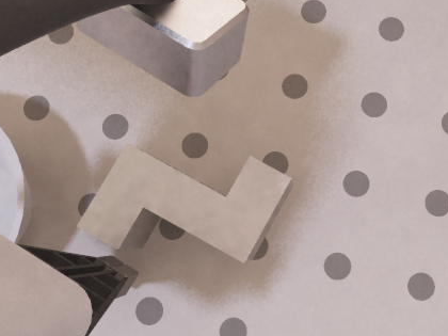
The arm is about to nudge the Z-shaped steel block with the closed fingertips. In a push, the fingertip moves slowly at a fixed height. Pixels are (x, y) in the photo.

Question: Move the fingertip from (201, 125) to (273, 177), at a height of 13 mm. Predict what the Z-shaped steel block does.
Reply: It slides, and turns clockwise by about 20° (seen from above).

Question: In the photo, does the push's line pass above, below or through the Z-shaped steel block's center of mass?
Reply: Above it

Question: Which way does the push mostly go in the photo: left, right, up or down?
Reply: right
